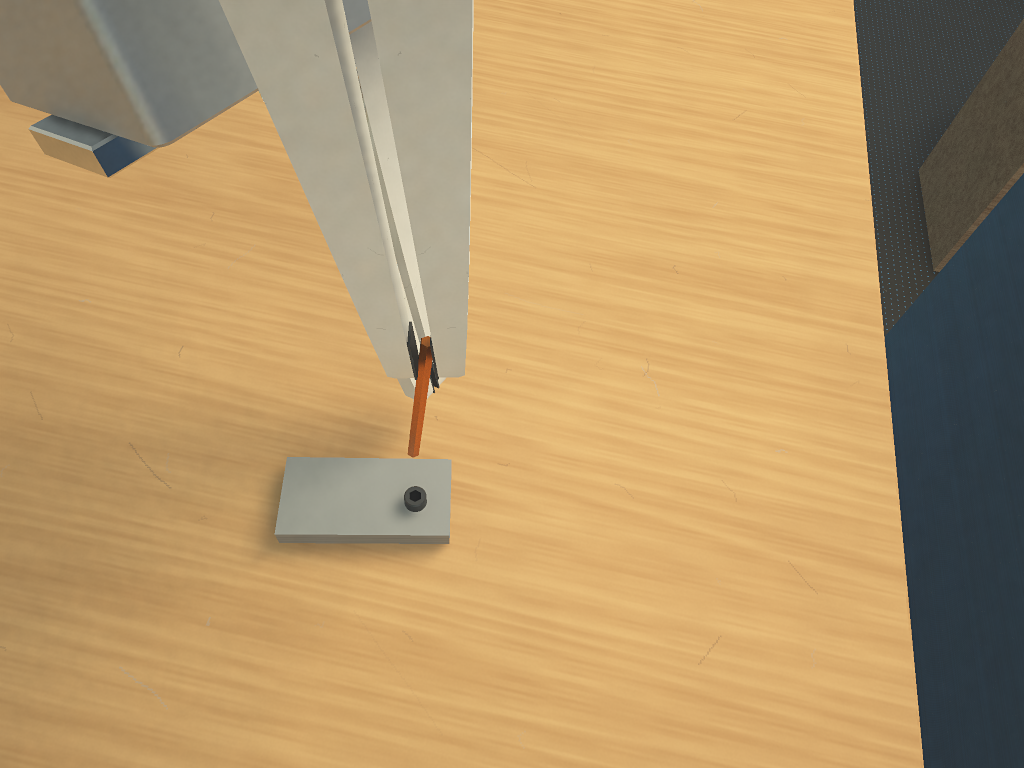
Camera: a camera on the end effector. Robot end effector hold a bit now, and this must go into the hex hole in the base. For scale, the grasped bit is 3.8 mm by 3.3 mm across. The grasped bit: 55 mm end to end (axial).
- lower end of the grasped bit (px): [413, 452]

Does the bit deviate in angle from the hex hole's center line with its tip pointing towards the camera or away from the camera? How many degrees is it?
towards, 1°
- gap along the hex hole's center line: 22.1 mm

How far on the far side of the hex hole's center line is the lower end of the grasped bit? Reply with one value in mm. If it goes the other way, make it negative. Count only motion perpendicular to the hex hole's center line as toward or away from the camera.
4.3

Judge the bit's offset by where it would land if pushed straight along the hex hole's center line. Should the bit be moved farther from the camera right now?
No
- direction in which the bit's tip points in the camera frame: [-0.17, 0.55, 0.81]
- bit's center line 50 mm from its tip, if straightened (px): [405, 358]
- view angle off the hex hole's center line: 24°
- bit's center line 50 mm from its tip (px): [426, 354]
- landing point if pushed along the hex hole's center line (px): [415, 483]
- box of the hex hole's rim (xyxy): [409, 490, 421, 501]

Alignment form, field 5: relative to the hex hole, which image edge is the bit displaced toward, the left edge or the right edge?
Right edge

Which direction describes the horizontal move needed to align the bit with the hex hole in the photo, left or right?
Left
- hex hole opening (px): [415, 495]

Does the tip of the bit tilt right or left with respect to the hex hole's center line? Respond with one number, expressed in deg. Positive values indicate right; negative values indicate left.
-6

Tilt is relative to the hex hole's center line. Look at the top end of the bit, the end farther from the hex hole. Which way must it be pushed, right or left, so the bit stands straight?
Left
